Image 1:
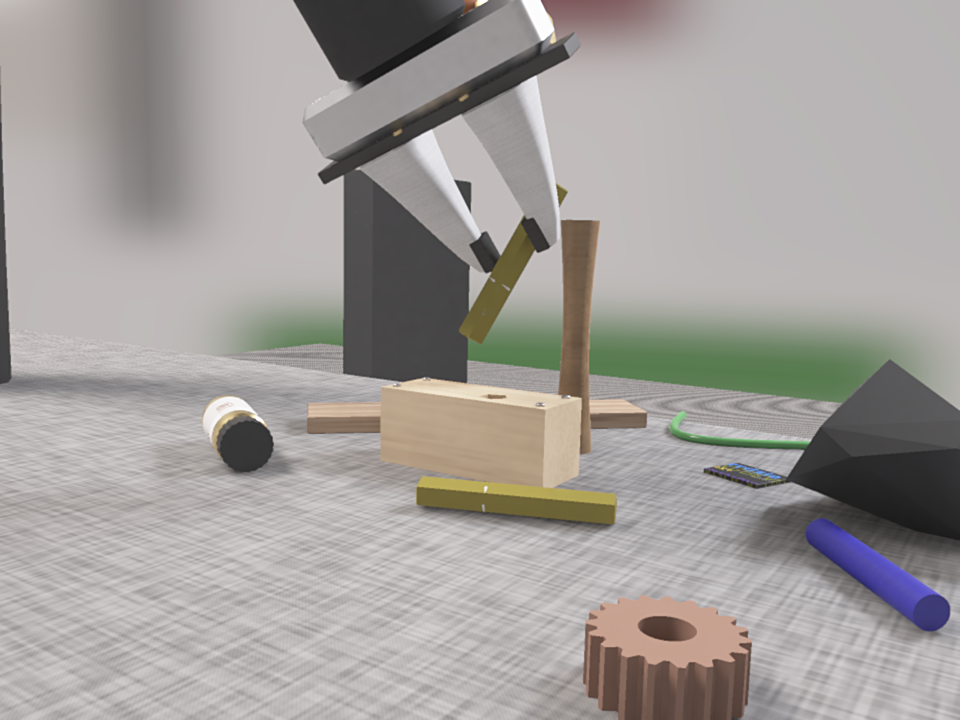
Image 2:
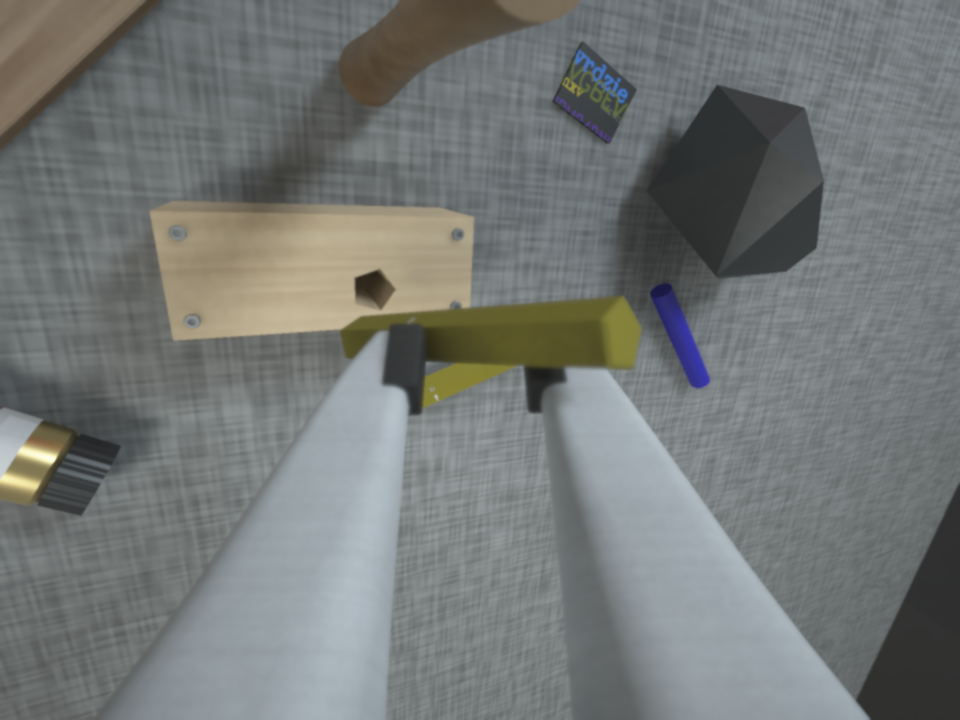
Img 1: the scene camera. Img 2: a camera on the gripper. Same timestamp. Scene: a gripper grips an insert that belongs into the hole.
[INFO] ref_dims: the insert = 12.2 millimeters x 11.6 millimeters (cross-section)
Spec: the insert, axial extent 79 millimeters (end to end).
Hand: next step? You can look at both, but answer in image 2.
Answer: Tilt the insert's back end 24° to the left and 14° toward the bottom of the picture, pivoting on its tip. Turn it 6° clockwise, as seen from its back end. Shift the insert 9.6 mm to the right and 6.4 mm toward the top of the picture. Then push it straight in.
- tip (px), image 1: [470, 338]
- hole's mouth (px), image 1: [494, 396]
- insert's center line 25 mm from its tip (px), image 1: [497, 290]
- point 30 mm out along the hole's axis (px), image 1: [495, 331]
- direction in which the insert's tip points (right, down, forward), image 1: [-0.49, 0.86, 0.10]
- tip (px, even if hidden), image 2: [358, 339]
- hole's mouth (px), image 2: [373, 290]
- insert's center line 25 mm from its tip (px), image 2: [415, 339]
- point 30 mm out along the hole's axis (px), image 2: [394, 316]
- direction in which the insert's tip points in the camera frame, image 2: [-0.71, -0.01, 0.70]
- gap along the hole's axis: 26.9 mm
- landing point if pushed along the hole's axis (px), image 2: [344, 313]
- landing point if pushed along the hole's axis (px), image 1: [468, 396]

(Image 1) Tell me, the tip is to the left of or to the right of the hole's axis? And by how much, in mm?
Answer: 11.5 mm left

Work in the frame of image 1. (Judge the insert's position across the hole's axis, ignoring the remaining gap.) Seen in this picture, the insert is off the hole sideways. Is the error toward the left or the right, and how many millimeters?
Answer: Toward the left, 11.5 mm
